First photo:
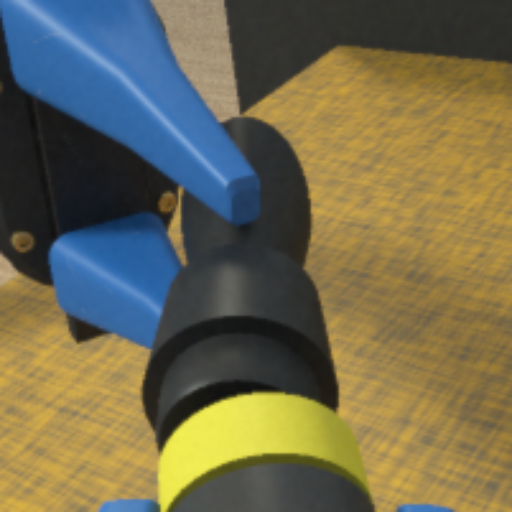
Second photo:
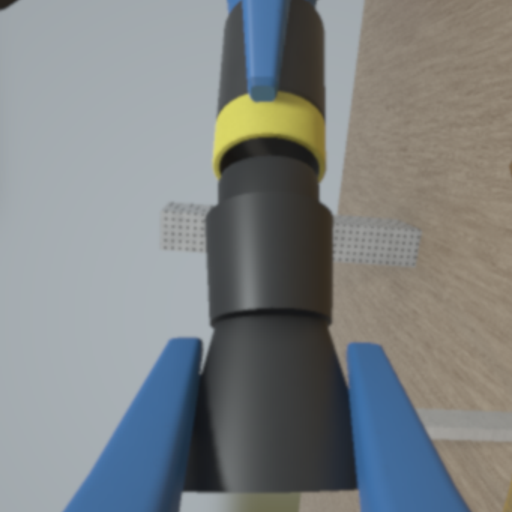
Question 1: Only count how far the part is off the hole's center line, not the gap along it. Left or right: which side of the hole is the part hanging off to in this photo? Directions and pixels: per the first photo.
left
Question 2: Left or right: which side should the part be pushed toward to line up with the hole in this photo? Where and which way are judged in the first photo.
right
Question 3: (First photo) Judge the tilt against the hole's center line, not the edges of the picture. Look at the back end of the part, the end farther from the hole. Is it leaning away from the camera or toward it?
Away
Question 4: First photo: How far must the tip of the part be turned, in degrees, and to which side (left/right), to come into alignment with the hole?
6 degrees, right
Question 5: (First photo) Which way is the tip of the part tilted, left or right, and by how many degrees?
Left, 6 degrees
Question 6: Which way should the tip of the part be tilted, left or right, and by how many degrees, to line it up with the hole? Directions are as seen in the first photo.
Right, 6 degrees
